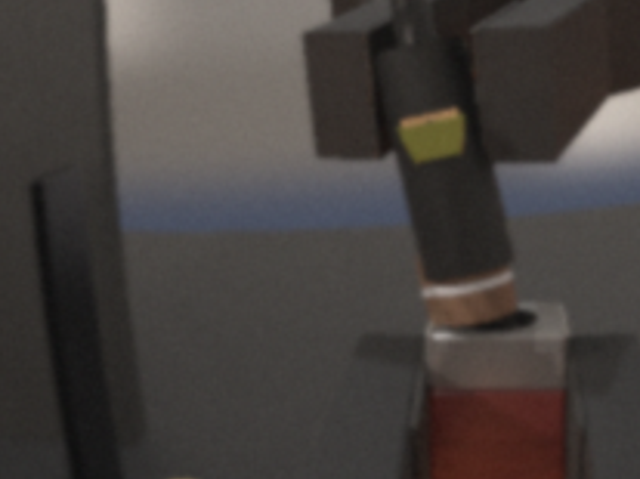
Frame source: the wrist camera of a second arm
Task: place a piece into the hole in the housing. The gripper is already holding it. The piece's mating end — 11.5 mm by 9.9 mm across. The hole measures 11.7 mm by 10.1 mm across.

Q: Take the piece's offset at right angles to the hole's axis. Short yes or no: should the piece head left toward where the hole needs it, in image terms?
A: No
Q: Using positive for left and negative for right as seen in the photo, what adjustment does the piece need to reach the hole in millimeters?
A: -2 mm
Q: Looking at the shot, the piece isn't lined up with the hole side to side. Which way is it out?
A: Left
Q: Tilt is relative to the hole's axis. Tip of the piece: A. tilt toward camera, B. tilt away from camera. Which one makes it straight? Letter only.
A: B
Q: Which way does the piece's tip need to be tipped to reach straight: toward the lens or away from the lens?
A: Away from the lens, by 7.4°.
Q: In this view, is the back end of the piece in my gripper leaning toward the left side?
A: Yes
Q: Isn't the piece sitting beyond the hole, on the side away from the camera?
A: No
